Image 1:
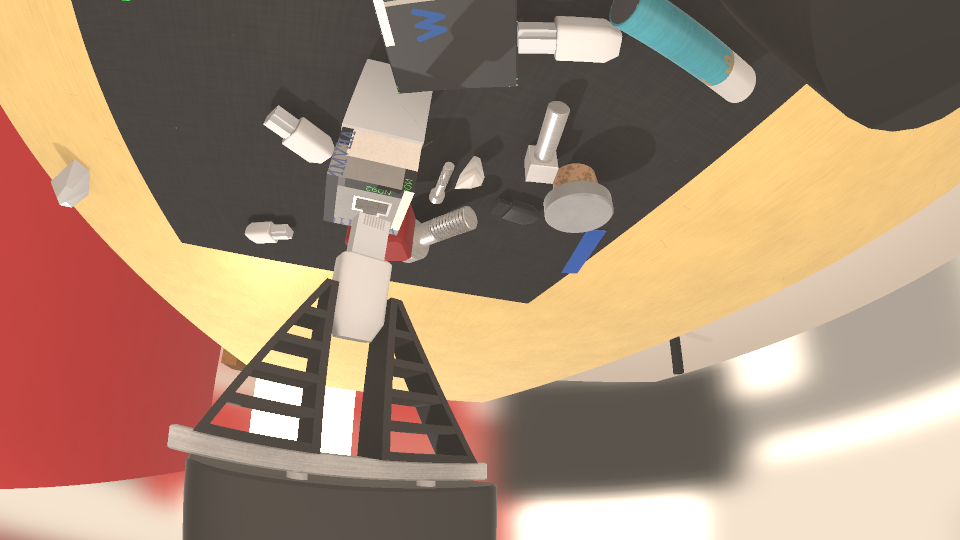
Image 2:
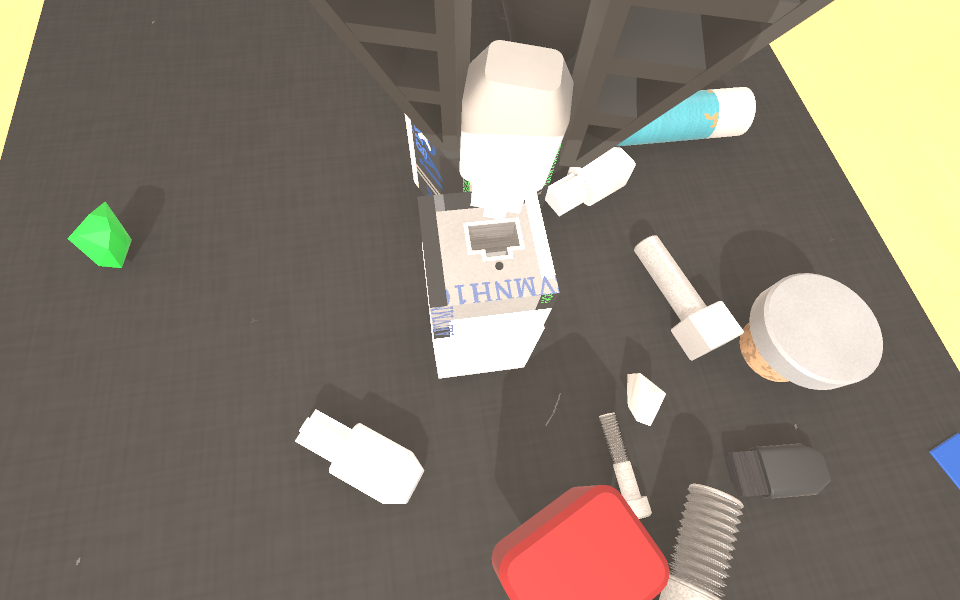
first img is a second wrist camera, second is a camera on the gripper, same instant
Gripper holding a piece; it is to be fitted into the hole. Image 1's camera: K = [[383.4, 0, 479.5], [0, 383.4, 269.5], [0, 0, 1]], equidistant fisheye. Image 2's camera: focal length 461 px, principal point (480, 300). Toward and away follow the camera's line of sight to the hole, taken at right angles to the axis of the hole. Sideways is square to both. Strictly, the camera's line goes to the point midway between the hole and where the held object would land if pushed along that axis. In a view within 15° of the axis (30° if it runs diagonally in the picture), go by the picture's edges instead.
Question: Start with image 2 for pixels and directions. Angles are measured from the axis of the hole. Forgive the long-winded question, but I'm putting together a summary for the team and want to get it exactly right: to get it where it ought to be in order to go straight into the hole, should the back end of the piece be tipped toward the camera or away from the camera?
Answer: Away

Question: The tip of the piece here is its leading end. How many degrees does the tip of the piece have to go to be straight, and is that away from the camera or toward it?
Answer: 7.4°, toward the camera

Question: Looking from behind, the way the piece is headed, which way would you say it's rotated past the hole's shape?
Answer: Clockwise.

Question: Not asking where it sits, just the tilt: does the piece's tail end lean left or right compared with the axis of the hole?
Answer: right

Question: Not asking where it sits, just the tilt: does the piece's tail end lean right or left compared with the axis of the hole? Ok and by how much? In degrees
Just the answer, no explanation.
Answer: 2.1° right

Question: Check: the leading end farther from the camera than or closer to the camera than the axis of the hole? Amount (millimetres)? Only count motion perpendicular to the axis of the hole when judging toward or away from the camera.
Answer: 5 mm farther

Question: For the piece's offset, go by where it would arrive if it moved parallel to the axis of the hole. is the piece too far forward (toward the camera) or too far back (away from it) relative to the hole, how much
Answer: too far back, 5 mm
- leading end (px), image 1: (371, 219)
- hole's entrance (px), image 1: (371, 206)
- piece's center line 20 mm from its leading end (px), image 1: (361, 274)
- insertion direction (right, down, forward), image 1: [0.02, -0.90, 0.43]
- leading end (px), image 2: (496, 197)
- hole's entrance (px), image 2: (493, 235)
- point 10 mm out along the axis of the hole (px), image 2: (497, 213)
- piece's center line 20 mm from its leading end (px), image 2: (507, 148)
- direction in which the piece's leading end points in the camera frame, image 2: [-0.06, 0.26, 0.96]
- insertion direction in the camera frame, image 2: [-0.05, 0.39, 0.92]
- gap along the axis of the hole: 9 mm
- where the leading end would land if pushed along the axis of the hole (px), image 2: (494, 217)
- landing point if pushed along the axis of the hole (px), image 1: (375, 199)

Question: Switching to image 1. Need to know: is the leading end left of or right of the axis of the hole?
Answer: right

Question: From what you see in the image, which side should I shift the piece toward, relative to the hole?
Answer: The left
